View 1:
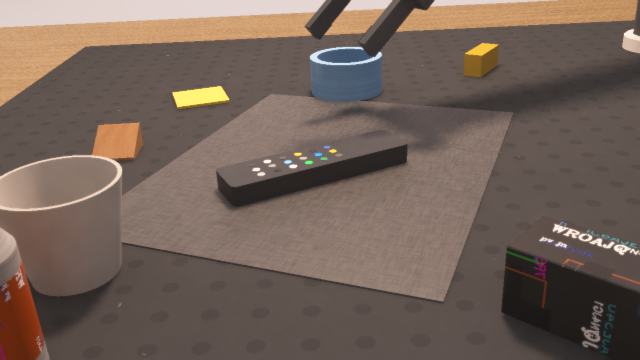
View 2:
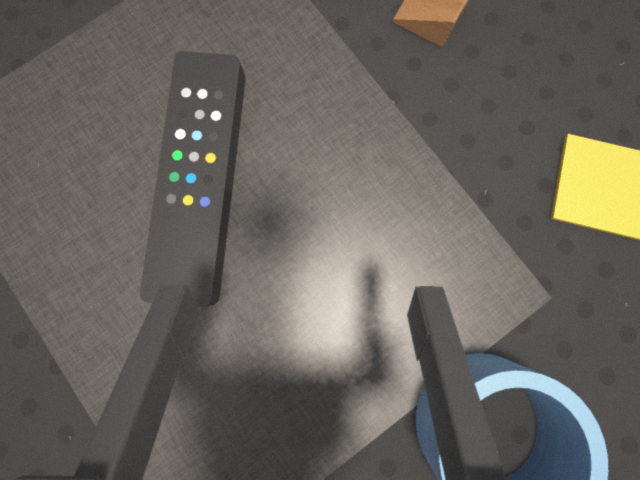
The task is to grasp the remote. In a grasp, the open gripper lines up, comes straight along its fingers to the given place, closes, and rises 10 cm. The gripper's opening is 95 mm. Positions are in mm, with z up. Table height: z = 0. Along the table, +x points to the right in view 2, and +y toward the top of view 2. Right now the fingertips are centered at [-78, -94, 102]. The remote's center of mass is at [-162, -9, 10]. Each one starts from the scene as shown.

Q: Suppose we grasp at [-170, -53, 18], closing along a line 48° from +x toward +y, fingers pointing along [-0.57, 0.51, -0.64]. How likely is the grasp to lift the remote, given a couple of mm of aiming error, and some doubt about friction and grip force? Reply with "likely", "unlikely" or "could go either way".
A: unlikely

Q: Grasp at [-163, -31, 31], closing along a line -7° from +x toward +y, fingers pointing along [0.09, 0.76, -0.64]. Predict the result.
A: The fingers miss it, and close on air.

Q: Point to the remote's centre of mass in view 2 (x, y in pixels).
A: [196, 177]
